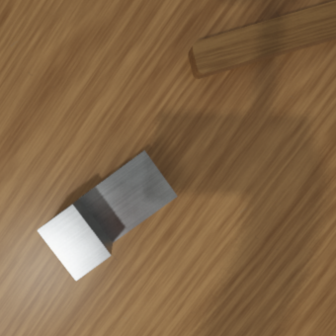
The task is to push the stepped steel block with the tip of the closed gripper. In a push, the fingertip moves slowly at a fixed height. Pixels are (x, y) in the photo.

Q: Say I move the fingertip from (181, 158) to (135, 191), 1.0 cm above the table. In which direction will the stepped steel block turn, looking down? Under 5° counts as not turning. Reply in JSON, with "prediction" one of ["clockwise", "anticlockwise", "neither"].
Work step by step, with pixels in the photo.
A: In the photo, it goes mostly left.
The center of mass is at (98, 219).
The push's line passes through the center of mass.
Pushing left, through the center of mass, slides it with almost no turn.
Answer: {"prediction": "neither"}
